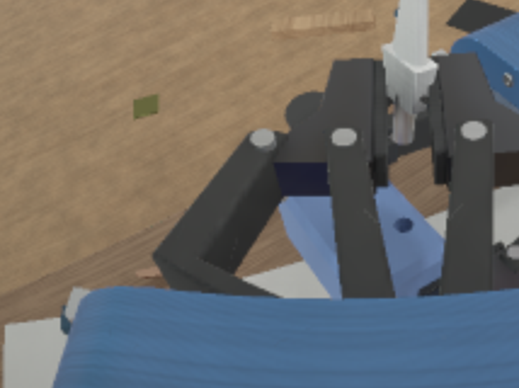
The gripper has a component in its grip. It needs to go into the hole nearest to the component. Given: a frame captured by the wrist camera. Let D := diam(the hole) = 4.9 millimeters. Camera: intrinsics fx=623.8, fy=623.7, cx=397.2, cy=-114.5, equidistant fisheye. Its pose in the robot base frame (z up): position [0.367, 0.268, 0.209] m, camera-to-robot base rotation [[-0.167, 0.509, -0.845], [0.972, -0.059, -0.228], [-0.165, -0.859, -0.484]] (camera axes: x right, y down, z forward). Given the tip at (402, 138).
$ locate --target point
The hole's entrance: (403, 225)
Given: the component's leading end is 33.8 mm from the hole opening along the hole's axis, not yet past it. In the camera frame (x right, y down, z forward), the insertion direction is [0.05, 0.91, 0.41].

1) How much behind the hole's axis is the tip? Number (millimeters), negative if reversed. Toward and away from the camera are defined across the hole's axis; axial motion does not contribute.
0.3

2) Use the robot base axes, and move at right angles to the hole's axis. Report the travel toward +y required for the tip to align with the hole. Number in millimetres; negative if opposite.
-1.0

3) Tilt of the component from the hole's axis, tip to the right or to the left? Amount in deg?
left, 7 deg

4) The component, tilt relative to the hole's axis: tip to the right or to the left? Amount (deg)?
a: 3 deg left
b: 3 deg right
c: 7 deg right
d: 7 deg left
d

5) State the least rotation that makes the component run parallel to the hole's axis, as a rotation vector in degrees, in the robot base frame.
[4, 11, -1]

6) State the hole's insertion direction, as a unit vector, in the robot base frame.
[0.11, -0.10, -0.99]

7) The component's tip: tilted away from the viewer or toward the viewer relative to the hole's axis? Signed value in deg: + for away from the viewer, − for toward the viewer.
-10

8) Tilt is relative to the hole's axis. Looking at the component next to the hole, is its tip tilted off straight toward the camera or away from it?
Its tip is tilted off toward the camera.

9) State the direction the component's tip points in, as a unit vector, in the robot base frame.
[0.29, -0.17, -0.94]
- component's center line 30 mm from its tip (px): (412, 20)
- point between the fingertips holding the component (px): (405, 74)
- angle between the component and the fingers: 100 deg
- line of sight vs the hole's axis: 35 deg
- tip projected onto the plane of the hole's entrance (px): (407, 223)
